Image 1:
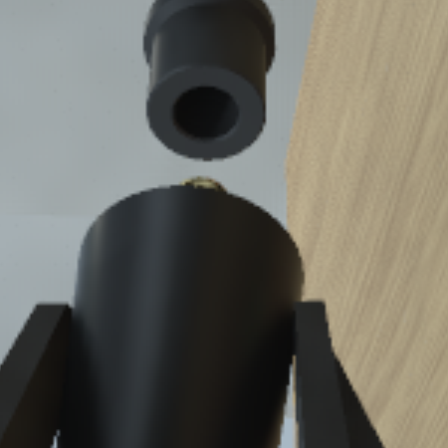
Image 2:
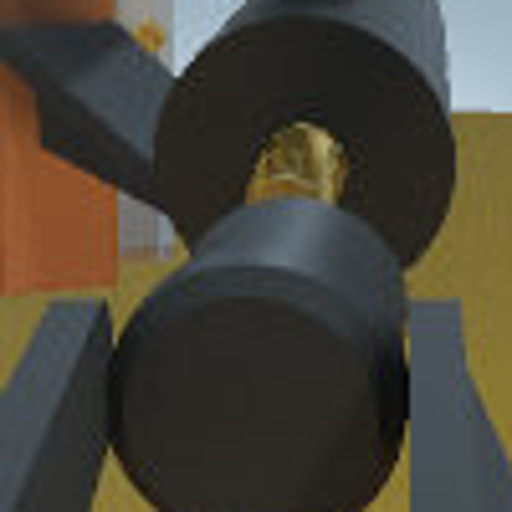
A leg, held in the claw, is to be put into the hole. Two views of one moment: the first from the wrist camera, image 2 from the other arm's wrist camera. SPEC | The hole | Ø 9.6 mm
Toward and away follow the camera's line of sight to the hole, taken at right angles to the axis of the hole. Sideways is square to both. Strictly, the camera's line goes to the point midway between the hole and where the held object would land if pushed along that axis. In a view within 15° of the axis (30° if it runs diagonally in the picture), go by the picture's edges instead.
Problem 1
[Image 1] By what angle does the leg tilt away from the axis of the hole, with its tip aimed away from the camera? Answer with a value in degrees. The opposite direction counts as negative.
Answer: 1
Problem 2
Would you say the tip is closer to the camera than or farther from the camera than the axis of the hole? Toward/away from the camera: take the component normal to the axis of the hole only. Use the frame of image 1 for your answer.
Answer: Closer
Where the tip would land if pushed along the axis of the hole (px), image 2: (245, 306)
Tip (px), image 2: (285, 218)
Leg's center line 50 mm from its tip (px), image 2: (337, 63)
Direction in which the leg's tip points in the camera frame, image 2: [-0.06, 0.34, -0.94]
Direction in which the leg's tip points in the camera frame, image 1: [0.05, -0.66, 0.75]
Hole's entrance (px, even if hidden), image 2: (294, 306)
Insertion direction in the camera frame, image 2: [-0.08, 0.29, -0.95]
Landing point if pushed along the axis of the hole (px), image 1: (206, 93)
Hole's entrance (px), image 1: (206, 114)
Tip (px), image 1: (201, 198)
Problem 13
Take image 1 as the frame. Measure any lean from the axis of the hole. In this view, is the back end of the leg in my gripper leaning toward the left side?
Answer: Yes
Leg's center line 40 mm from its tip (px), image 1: (171, 420)
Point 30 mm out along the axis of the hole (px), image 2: (336, 201)
